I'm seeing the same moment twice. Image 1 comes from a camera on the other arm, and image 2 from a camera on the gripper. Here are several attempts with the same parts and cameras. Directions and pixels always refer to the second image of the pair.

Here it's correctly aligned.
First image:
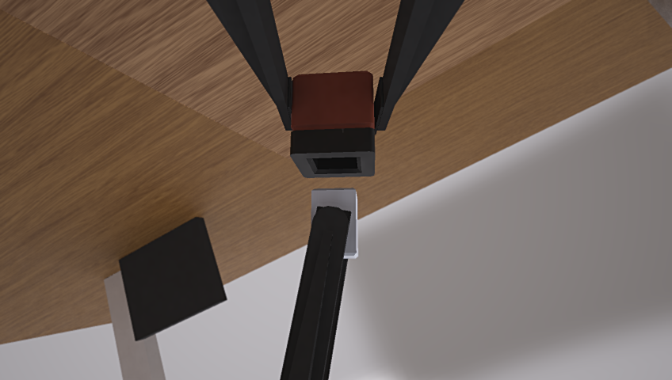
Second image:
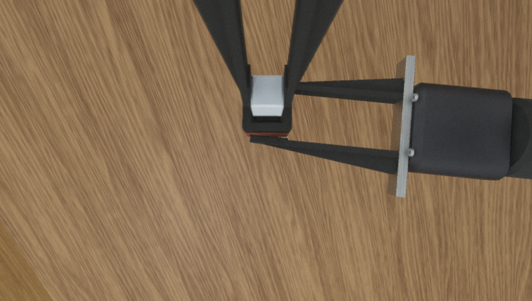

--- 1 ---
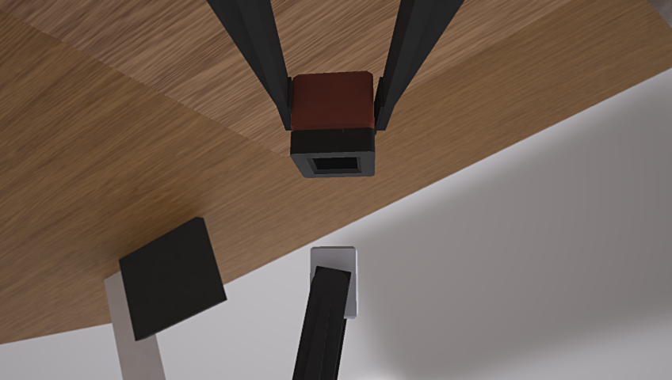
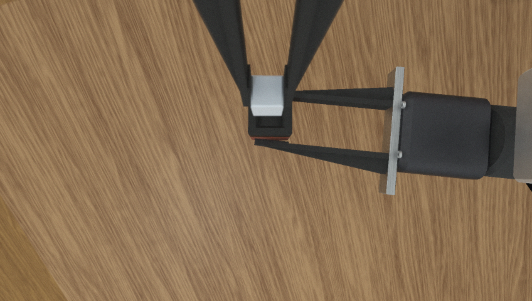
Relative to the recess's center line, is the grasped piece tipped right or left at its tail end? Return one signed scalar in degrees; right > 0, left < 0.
-0.3

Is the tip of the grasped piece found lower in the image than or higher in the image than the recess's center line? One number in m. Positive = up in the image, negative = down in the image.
0.0003

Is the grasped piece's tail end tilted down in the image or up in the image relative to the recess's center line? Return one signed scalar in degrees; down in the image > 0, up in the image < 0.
0.1

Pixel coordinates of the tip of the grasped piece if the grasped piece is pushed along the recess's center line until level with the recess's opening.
[267, 113]

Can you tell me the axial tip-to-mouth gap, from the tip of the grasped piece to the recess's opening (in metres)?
0.0298

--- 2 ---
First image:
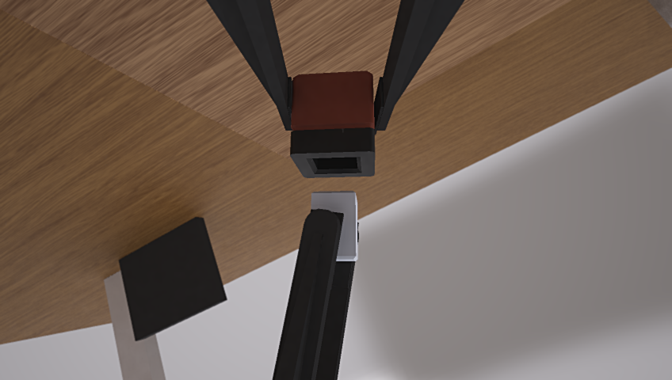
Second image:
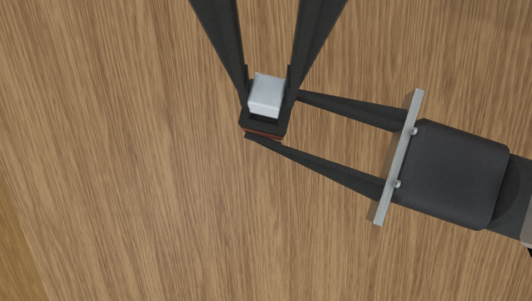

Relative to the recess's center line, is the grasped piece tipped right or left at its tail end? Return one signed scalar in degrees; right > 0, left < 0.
0.0

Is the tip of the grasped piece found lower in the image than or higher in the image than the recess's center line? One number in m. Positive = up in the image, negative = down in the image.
0.0001

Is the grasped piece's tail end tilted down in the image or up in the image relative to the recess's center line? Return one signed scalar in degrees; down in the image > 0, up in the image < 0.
-0.2

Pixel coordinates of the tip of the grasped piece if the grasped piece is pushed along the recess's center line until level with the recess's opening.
[267, 106]

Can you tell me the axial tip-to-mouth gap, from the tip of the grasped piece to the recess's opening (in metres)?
0.0112
